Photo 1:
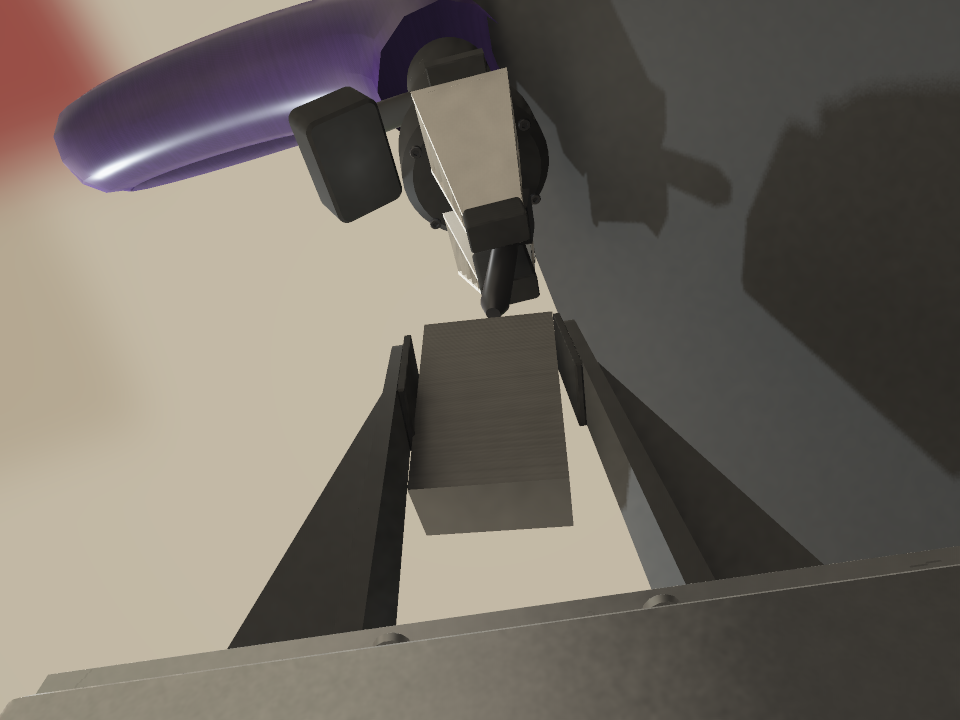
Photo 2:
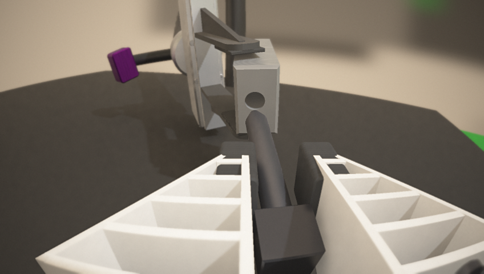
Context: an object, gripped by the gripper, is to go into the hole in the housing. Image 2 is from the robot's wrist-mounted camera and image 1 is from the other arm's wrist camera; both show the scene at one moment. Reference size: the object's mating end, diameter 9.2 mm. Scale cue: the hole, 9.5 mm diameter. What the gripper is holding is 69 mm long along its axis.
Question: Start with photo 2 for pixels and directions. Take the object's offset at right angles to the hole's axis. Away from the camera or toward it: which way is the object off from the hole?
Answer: away

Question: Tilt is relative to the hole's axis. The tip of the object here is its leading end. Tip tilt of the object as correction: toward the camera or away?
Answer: As correction, the tip should be tilted 6° away from the camera.

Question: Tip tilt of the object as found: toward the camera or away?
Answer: As found, the tip is tilted 6° toward the camera.

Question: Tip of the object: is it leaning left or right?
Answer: Left.

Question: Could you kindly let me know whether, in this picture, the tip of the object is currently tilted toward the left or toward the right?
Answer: The tip is tilted toward the left.

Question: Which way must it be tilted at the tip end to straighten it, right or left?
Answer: right
